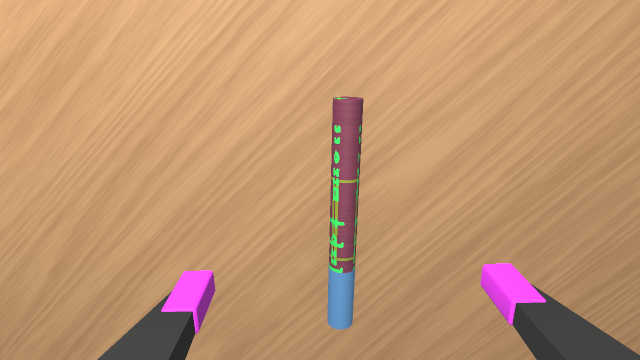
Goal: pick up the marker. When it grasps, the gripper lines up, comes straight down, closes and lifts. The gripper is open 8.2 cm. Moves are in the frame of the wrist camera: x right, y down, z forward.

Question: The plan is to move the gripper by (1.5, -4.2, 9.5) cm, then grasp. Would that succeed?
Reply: Yes.

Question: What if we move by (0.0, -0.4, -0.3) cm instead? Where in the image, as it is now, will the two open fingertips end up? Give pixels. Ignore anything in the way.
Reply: (211, 269) and (485, 263)

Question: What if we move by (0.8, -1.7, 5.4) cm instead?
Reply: (265, 210) and (447, 206)

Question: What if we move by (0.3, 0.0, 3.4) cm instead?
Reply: (245, 258) and (450, 253)

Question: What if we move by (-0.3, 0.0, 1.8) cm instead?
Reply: (221, 267) and (452, 262)

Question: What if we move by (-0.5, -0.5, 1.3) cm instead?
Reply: (209, 257) and (449, 251)

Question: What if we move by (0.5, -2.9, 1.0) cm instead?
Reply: (237, 185) and (482, 180)
